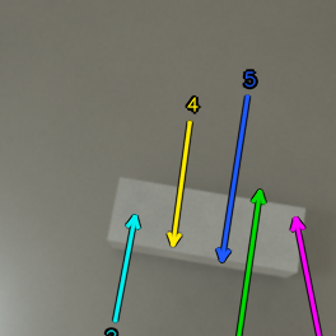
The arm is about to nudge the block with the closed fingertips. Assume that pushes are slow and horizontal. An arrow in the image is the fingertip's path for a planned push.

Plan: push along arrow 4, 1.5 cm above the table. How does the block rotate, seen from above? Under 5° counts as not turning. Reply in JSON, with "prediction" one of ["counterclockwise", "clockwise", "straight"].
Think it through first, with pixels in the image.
The push goes from [189, 122] to [173, 244].
In the image, it goes mostly down.
The center of mass is at [205, 228].
The push's line passes left of the center of mass.
Pushing down, left of the center of mass, turns it counterclockwise.
Answer: {"prediction": "counterclockwise"}
